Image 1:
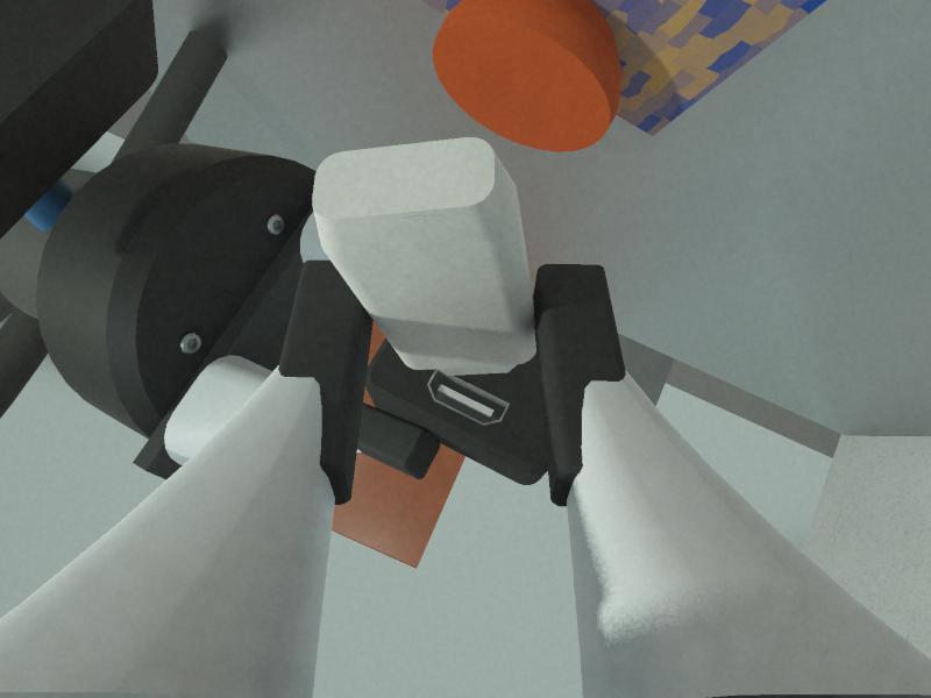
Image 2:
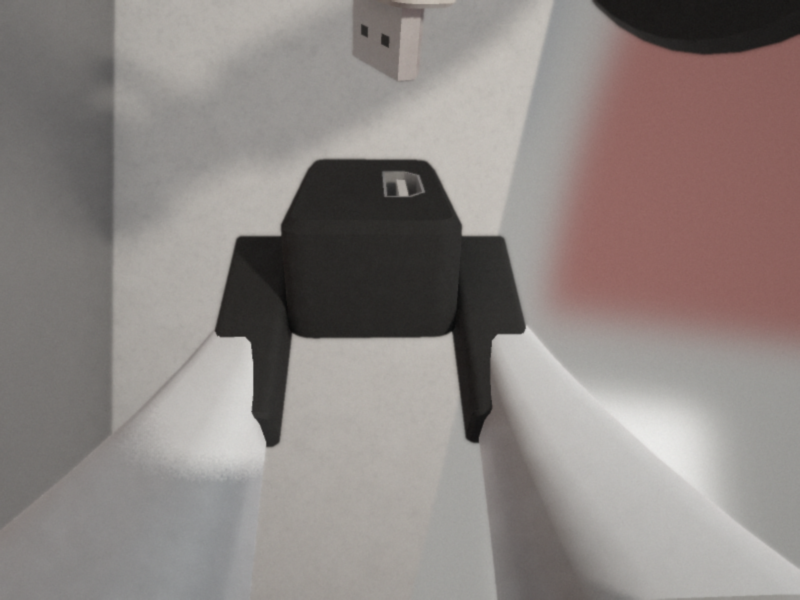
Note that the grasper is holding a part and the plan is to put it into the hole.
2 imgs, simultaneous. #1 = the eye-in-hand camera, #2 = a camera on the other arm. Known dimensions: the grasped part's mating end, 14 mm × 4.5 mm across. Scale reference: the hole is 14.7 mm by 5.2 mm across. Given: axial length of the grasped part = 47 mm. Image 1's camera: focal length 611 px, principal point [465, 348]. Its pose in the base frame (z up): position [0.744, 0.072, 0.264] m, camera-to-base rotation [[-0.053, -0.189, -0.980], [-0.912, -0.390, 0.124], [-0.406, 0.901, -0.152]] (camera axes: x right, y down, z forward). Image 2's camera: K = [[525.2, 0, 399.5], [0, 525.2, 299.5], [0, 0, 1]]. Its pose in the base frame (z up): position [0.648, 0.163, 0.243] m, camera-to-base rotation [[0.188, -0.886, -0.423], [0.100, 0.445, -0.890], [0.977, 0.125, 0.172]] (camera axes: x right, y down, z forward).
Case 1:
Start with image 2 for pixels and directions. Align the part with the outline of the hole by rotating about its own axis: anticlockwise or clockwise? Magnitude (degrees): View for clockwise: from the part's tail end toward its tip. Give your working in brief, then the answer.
Across its tip, its midline runs from [373, 69] to [401, 67]
Matched to the hole, that would run from [371, 67] to [403, 69]
So it's rolled about 27° anticlockwise
Answer: clockwise, 27 degrees
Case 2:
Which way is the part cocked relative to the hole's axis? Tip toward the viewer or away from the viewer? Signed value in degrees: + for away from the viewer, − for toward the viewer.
11
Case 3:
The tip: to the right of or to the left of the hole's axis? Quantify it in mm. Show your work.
Tip at [387, 68], hole at [402, 183]
Gap along the axis ≈ 16.3 mm
Pushed straight in, it lands at [386, 182]
Its miss has a component of 15.8 px to the left
Scale that way ≈ 6.45 px/mm
Offset = 15.8 / 6.45 = 2.4 mm
Answer: left, 2.4 mm
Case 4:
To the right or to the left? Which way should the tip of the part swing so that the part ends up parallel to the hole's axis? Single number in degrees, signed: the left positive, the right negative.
-3
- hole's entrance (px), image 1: [465, 399]
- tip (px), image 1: [477, 361]
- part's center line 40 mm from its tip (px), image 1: [419, 221]
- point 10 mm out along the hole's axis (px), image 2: [403, 115]
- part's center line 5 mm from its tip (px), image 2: [389, 29]
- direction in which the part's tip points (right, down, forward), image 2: [-0.07, 0.79, 0.60]
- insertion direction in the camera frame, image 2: [-0.02, 0.89, 0.45]
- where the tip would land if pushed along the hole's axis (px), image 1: [474, 389]
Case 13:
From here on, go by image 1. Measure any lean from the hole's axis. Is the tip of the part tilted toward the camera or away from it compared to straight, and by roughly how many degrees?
Toward the camera, 2°
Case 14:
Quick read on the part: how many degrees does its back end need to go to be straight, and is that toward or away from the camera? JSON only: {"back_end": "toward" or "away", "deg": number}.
{"back_end": "toward", "deg": 2}
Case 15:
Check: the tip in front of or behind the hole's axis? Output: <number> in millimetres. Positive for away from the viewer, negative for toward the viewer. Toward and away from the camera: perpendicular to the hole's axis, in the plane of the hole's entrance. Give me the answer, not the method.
2.0
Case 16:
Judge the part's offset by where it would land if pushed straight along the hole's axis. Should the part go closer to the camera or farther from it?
Closer
